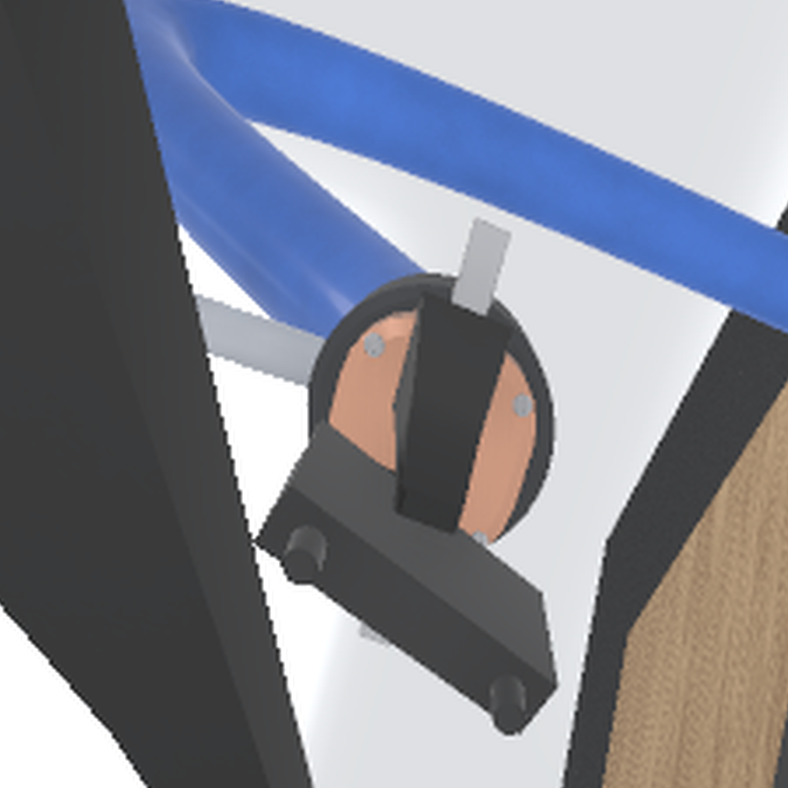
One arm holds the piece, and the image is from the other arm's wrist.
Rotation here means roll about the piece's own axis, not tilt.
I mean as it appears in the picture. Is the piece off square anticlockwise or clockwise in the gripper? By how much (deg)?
18° clockwise
